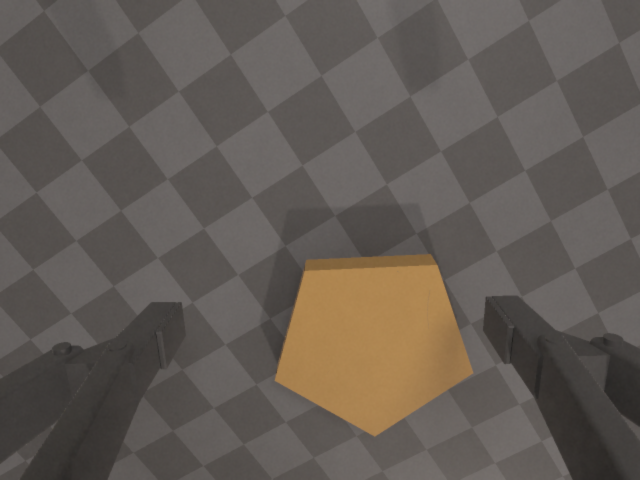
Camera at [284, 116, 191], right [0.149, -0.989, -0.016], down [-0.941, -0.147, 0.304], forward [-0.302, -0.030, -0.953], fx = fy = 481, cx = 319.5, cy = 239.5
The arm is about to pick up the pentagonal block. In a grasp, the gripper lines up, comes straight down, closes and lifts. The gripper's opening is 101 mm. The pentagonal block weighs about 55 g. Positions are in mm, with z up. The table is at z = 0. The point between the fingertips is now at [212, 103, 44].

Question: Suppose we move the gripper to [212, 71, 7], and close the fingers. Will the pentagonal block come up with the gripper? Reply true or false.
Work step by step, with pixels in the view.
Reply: Open fingertips: [287, 287] and [534, 282]
Their height above the table: 7 mm
Way in: clear.
The fingers overlap it by 5 mm from their tips.
Width at the pads: 59 mm
Once gripped, the pads press on it about 20° from head-on.
Weight: about 55 g
Center of mass: [371, 340], 26 mm horizontally from the middle of where it's gripped
The pads can hold that.
Answer: true

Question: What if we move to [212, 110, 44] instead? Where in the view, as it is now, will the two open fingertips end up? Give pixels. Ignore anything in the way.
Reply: [163, 315] and [463, 310]

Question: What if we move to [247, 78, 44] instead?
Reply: [270, 232] and [591, 225]

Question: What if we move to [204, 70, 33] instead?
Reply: [281, 335] and [559, 331]

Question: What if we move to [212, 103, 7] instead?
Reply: [209, 277] and [455, 272]

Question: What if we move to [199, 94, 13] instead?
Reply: [225, 314] and [474, 310]

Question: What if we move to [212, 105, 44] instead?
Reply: [178, 317] and [478, 312]
